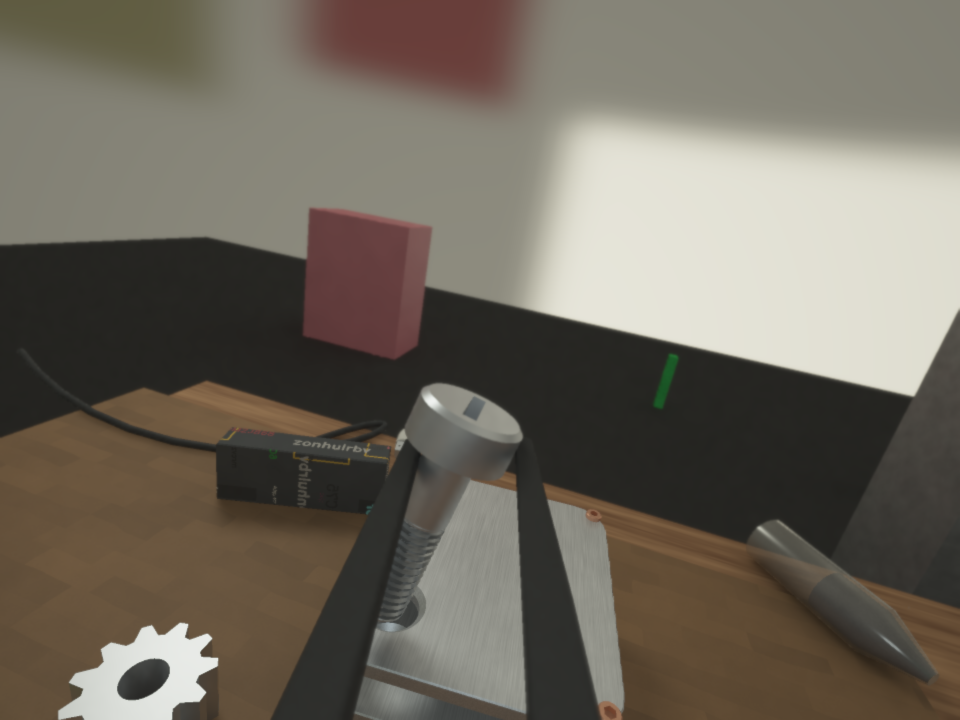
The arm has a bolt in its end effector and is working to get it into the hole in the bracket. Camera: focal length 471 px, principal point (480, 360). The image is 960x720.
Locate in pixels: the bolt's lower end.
(380, 601)
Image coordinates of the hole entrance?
(393, 603)
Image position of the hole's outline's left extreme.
(366, 601)
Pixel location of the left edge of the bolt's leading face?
(357, 594)
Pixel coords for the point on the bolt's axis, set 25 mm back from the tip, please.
(413, 533)
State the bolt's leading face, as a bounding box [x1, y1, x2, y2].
[356, 583, 402, 622]
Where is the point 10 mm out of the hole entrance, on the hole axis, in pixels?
(396, 579)
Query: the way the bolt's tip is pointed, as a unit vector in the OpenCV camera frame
[-0.43, 0.89, 0.19]
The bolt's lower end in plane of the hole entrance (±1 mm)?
No
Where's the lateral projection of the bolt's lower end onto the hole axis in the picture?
(396, 577)
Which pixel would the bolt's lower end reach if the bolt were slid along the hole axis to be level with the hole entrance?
(376, 628)
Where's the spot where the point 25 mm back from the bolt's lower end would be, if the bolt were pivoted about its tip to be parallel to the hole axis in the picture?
(388, 534)
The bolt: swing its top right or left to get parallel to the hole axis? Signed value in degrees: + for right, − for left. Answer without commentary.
-16
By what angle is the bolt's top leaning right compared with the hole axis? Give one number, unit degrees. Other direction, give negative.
16
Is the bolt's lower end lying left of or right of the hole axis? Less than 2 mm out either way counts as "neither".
Left
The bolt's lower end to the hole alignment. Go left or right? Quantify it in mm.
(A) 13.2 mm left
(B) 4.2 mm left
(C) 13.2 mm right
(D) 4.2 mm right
D
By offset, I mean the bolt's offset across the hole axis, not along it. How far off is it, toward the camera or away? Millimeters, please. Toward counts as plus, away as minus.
+9.7 mm
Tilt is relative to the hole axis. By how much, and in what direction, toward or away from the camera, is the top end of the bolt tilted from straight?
6° away from the camera
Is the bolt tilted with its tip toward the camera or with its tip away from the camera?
It's tilted 6° with its tip toward the camera.
